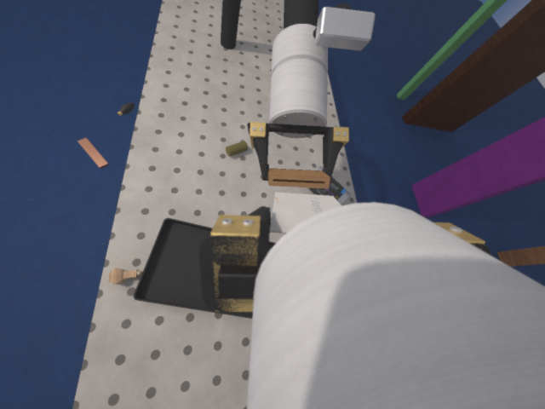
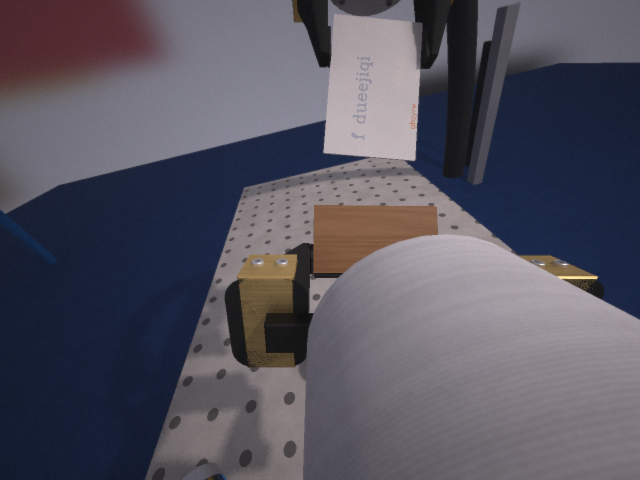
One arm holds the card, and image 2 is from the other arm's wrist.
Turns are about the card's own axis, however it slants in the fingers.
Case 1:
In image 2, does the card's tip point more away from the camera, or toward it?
toward
